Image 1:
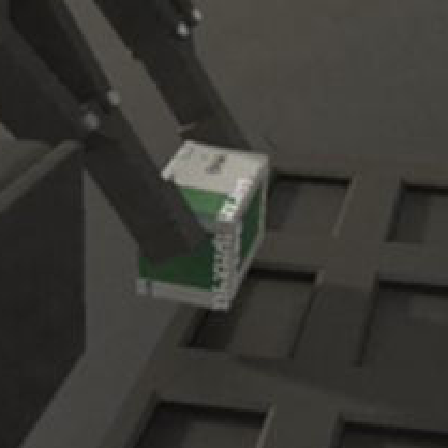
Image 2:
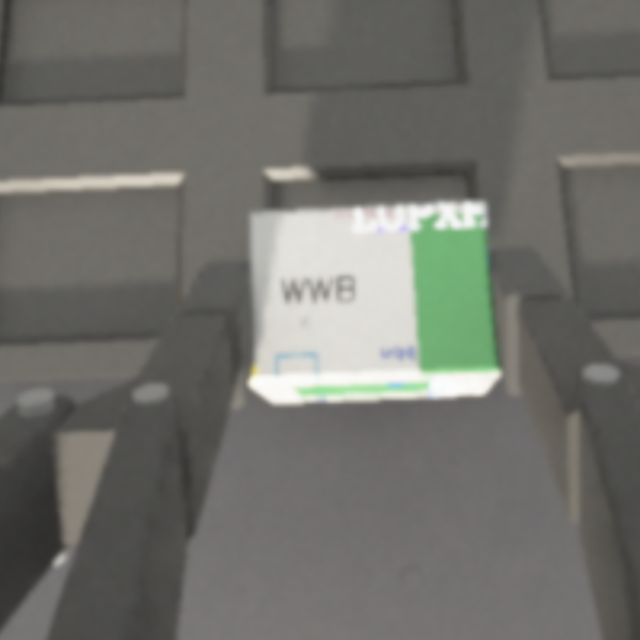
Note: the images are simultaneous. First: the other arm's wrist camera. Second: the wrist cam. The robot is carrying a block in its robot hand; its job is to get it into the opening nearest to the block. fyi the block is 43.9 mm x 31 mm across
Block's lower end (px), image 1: x=203, y=266
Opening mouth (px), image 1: x=256, y=303
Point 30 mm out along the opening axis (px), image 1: x=253, y=233
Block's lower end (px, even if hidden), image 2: x=374, y=323
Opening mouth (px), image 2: x=373, y=245
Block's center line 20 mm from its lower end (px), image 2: x=372, y=306
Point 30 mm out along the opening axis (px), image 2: x=372, y=223
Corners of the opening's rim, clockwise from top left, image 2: x=272, y=177, x=468, y=168, x=480, y=317, x=273, y=325
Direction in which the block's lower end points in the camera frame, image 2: [0.04, 0.41, 0.91]
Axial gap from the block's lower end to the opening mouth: 14 mm
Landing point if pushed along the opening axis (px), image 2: x=374, y=327
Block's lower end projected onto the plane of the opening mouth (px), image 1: x=205, y=297
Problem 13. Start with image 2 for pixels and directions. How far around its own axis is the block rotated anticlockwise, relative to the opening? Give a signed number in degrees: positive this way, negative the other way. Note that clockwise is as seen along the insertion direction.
0
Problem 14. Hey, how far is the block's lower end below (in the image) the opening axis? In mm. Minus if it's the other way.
19
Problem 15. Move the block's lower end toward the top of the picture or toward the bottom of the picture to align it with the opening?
Up
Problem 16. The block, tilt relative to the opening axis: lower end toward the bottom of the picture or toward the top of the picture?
Down
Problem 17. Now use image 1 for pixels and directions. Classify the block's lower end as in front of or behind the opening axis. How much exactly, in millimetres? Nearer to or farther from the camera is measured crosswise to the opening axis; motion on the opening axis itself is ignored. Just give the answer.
7 mm behind
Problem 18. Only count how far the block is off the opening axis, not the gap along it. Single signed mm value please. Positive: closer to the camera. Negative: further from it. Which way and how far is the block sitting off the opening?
-7
